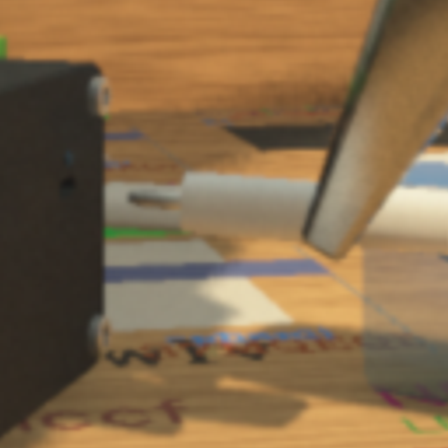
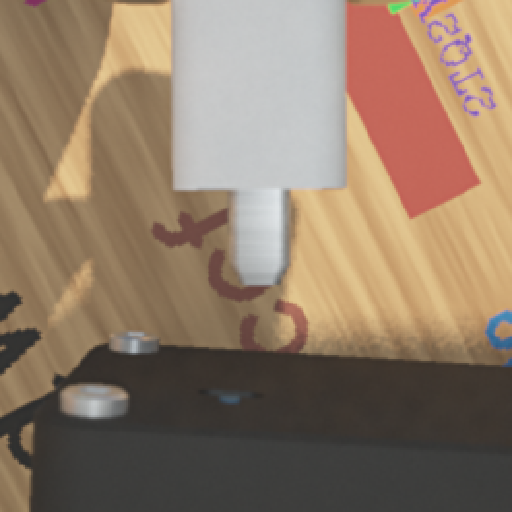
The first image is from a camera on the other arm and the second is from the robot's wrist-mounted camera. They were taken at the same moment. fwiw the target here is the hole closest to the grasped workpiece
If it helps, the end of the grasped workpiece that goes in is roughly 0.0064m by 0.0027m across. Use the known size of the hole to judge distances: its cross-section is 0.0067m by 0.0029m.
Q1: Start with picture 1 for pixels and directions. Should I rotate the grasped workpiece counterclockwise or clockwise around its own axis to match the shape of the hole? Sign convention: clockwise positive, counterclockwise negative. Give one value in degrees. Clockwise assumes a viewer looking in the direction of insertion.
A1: -10

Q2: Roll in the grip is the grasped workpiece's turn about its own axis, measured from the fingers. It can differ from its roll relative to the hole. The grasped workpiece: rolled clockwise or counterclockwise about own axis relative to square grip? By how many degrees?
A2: Clockwise, 10°

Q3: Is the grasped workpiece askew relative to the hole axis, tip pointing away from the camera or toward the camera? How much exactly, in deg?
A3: Toward, 4°

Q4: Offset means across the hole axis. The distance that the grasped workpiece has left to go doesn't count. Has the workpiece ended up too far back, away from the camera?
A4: No

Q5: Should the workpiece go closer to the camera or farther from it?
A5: Farther

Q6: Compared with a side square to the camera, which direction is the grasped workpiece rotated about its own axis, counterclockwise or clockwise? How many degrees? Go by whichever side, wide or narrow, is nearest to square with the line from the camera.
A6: Unclear from this view: probably between 12° clockwise and 25° counterclockwise. I'd look again from closer, or from another side.

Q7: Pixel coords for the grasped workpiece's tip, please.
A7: [131, 197]

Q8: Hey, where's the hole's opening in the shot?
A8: [67, 187]

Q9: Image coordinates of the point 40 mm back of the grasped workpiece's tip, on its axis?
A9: [400, 218]

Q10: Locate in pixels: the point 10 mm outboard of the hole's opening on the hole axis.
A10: [128, 191]

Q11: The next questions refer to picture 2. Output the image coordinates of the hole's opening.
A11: [230, 393]

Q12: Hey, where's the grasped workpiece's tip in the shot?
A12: [260, 284]

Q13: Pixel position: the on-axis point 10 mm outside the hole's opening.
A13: [236, 295]

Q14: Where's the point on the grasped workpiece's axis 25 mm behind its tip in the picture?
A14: [258, 35]

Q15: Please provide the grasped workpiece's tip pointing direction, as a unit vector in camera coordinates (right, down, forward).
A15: [0.01, 1.00, 0.06]

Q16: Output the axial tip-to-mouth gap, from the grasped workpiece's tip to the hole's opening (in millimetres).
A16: 11 mm

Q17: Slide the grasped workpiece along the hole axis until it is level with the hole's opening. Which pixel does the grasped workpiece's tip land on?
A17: [253, 393]

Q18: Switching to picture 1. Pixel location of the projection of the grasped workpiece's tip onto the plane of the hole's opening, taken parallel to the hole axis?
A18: [61, 192]
